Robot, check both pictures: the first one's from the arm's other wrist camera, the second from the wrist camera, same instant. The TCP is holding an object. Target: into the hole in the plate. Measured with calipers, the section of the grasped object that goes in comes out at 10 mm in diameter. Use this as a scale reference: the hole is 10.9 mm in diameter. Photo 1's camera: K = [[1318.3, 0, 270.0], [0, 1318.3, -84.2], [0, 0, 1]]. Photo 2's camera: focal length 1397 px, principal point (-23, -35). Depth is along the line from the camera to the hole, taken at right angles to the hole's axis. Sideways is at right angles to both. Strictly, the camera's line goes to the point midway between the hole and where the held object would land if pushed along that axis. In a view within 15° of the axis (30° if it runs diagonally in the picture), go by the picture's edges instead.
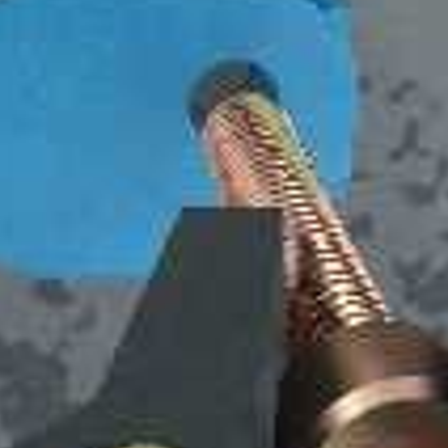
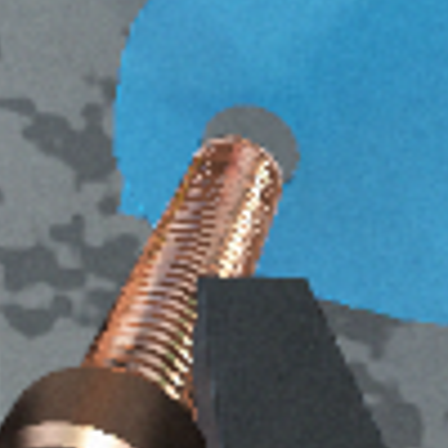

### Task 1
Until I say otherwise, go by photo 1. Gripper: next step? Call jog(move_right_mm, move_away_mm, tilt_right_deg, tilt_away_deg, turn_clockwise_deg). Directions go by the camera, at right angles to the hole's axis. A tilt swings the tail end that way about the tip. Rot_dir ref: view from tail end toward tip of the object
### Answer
jog(0.1, -0.2, 0, 0, 0)
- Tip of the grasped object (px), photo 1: (245, 132)
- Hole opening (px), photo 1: (234, 103)
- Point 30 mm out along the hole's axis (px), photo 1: (285, 219)
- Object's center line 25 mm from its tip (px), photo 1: (291, 237)
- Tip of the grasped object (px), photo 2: (236, 178)
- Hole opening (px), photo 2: (248, 152)
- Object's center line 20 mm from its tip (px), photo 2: (198, 262)
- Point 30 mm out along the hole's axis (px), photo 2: (193, 274)
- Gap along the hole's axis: 8.2 mm
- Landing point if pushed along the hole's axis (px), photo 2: (249, 149)
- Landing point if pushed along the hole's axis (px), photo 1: (233, 105)
